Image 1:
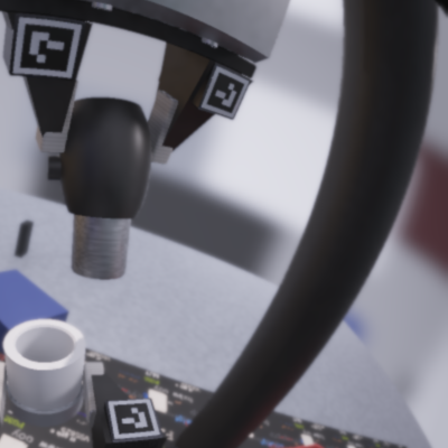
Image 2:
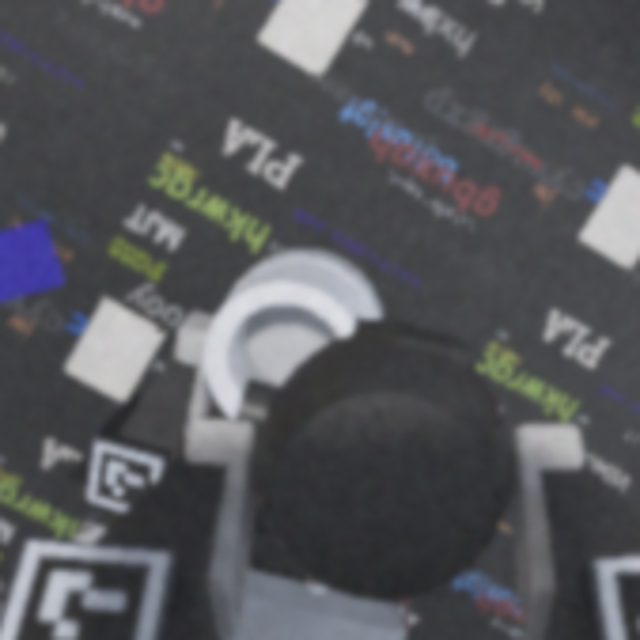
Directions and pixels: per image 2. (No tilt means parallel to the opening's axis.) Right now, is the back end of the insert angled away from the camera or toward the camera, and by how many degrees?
Toward the camera, 7 degrees
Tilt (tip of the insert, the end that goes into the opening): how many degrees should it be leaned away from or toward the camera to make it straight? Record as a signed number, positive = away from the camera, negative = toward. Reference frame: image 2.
-7°
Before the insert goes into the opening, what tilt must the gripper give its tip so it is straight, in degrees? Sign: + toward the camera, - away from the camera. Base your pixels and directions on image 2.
+7°
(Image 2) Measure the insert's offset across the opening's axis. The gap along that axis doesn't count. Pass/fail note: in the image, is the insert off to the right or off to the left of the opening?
Off to the right
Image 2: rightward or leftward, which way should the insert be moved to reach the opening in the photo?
leftward
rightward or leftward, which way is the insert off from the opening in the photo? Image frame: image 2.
rightward
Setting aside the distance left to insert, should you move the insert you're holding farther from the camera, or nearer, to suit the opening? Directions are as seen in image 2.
Farther
